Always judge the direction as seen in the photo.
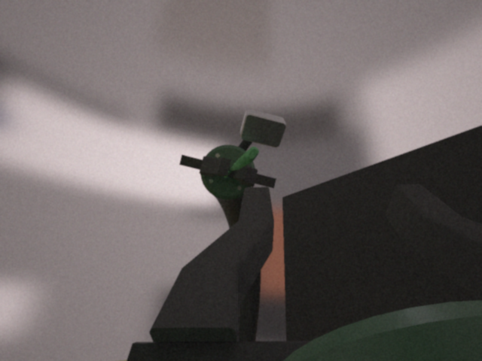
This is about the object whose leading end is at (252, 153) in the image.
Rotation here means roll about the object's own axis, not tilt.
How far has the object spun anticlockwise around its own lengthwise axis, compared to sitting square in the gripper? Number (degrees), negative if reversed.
-23.4
